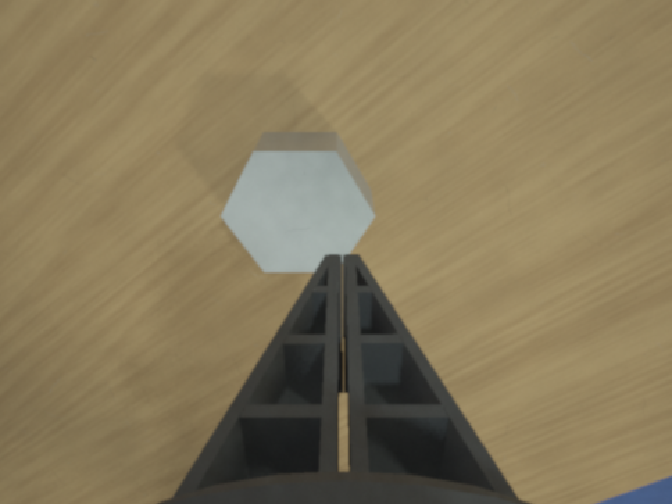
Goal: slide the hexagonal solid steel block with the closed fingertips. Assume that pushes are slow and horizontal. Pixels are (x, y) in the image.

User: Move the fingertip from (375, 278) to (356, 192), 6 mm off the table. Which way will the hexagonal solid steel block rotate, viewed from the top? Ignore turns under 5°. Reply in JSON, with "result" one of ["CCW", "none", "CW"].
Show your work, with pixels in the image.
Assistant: In the image, it goes mostly up.
The center of mass is at (300, 202). Projected to the push's height, it's at (301, 196).
The push's line passes right of the center of mass.
Pushing up, right of the center of mass, turns it counterclockwise.
Answer: {"result": "CCW"}
